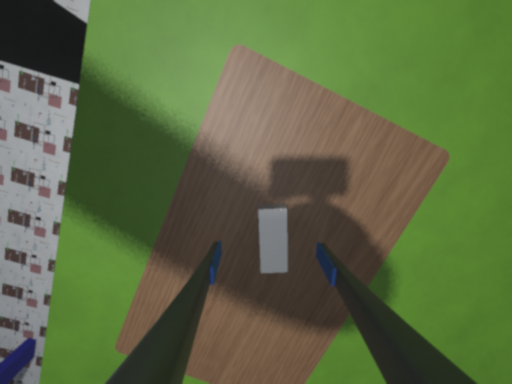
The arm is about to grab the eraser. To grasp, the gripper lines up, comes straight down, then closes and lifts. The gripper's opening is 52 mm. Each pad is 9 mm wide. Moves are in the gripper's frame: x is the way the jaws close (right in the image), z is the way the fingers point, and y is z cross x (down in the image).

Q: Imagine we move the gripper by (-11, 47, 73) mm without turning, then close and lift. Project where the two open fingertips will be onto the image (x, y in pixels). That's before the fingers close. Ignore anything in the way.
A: (220, 257) and (278, 258)

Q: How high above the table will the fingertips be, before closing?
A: 9 mm

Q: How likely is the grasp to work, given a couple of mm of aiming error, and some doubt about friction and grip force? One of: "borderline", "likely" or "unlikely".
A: unlikely
